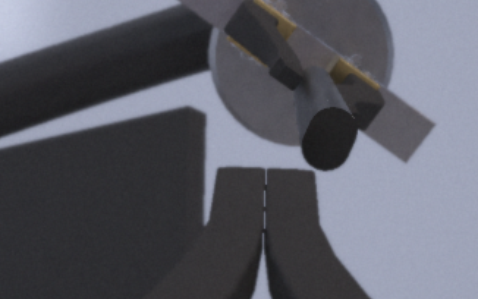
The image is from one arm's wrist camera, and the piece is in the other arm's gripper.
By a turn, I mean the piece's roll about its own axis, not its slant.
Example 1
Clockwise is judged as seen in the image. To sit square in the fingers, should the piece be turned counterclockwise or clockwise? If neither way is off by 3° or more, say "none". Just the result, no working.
Clockwise
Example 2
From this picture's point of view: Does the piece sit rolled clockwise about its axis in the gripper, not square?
No
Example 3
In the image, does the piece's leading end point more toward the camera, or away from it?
Toward
